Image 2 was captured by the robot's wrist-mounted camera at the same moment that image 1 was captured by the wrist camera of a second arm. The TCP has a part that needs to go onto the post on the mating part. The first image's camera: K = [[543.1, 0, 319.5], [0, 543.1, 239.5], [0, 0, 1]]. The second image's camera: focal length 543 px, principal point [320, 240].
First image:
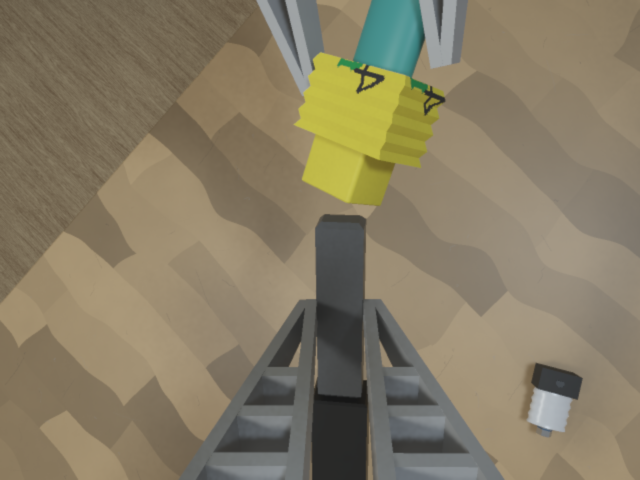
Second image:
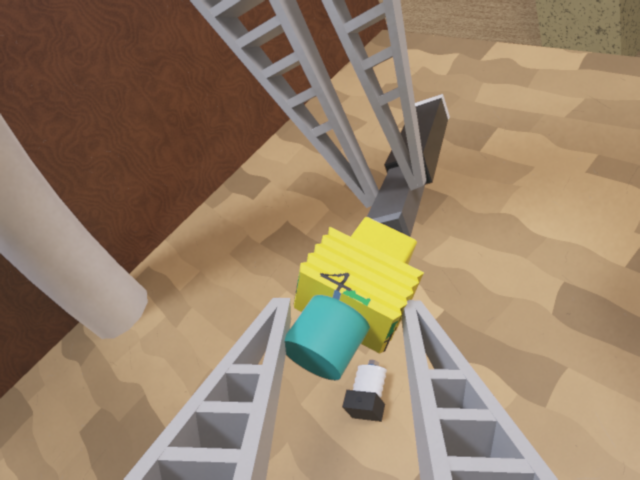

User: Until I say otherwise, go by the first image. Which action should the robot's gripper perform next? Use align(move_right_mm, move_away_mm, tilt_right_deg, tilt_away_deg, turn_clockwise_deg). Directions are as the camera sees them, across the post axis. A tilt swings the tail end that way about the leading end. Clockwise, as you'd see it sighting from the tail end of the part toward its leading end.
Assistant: align(0.1, -1.4, -18, -6, -37)
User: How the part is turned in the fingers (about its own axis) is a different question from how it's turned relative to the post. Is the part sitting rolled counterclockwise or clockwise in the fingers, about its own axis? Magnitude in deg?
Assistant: Clockwise, 11 deg
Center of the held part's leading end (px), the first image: [340, 193]
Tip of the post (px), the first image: [341, 218]
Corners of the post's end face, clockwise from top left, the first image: [324, 214], [360, 215], [358, 223], [321, 221]
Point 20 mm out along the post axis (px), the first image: [341, 133]
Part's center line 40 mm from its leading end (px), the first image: [398, 18]
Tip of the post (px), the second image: [386, 230]
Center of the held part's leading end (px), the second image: [386, 243]
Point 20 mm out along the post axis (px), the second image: [374, 264]
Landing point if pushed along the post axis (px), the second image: [389, 234]
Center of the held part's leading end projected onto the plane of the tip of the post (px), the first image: [340, 216]
